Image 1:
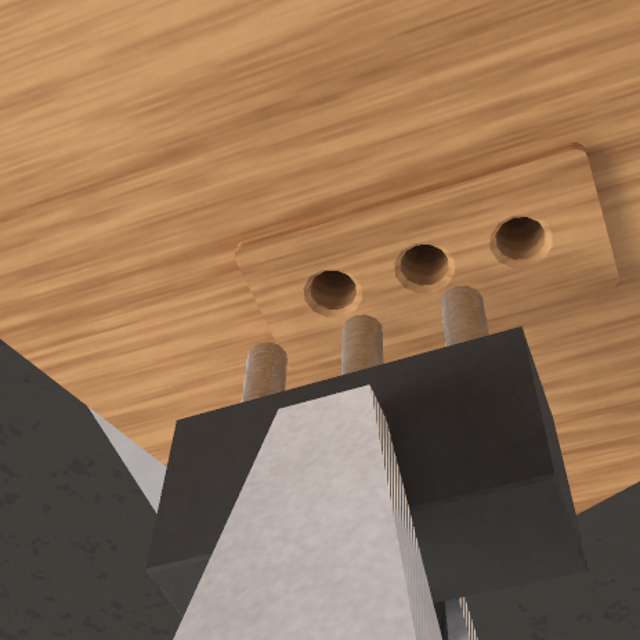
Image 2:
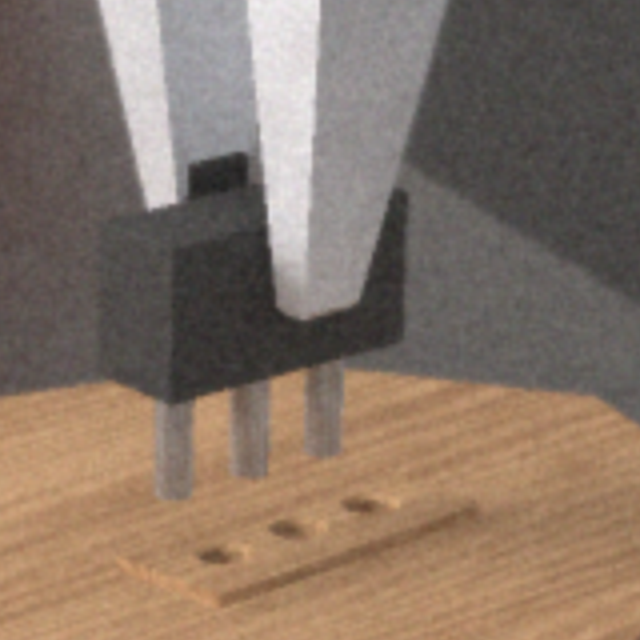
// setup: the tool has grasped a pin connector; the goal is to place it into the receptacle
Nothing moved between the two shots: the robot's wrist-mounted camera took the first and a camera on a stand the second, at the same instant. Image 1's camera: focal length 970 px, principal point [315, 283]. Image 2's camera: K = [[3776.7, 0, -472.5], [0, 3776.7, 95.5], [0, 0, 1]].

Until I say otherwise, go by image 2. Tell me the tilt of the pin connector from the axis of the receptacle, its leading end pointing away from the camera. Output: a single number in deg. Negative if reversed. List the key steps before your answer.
If it were straight, the pin connector would be seen about 70° from end-on
It's seen about 69° from end-on
Its rear end leans 70 - 69 = 1° towards the camera, so its leading end points away from the camera
Answer: 1
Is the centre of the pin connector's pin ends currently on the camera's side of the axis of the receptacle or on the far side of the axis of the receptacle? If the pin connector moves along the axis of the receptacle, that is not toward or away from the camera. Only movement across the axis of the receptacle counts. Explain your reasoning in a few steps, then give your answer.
Image 2: leading end at [248, 471], receptacle at [298, 527]
Image 1: leading end at [362, 330], receptacle at [424, 268]
Let g be the gap along the axis, d the offset away from image 2's camera, and s the offset to the right in image 2
s ≈ -5.6 mm
In image 2 it looks 6.9 mm out along the axis: 0.94 g + 0.35 d = 6.9
In image 1 it looks 7.1 mm out along the axis: 0.53 g - 0.77 d + 0.35 s = 7.1
Solving: g = 9.3 mm, d = -5.3 mm
Answer: Camera's side
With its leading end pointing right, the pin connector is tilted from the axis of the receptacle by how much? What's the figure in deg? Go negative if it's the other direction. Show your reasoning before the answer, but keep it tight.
Leading end at [248, 471]
30 mm back along its center line: [254, 236]
If it were straight, that would be at [236, 234]
The difference has a component of 17.7 px right
At about 8.52 px/mm, that's 17.7 / 8.52 = 2.1 mm
Its rear end leans asin(2.1 / 30) = 4° that way, so its leading end points left
Answer: -4
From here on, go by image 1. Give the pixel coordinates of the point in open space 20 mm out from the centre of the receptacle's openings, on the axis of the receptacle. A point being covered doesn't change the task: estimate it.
[425, 369]
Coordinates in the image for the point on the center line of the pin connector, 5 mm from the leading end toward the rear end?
[362, 358]
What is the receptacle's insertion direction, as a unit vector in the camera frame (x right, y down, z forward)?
[0.09, -0.54, 0.83]
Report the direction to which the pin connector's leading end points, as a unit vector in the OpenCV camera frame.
[0.03, -0.59, 0.81]
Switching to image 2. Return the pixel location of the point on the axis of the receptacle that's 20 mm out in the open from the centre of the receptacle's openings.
[290, 373]
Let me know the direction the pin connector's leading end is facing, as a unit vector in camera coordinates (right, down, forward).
[0.03, 0.96, 0.27]
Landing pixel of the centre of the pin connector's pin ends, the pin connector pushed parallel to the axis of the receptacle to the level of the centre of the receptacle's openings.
[252, 544]
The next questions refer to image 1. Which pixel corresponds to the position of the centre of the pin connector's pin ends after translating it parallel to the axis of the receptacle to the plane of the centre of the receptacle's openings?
[365, 286]
